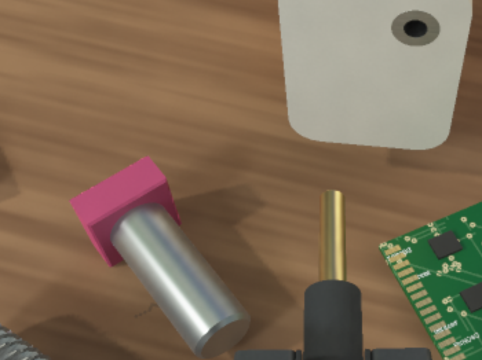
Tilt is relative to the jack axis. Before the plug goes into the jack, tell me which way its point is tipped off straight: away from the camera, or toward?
Away
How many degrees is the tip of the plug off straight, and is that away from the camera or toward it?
5°, away from the camera
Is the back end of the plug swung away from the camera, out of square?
No
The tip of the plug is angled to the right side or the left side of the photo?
It is angled to the left side.
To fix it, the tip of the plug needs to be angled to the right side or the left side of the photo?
It needs to be angled to the right side.
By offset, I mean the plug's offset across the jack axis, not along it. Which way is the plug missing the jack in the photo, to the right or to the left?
It's missing it to the left.
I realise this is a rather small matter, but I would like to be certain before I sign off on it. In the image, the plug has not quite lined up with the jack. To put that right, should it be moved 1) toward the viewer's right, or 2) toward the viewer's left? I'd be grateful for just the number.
1
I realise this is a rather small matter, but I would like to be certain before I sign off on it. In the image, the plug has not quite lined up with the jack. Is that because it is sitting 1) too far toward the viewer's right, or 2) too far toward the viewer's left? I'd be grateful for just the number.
2
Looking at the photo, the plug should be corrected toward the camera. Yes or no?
Yes
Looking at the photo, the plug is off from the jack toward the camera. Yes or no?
No
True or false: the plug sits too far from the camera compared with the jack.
True
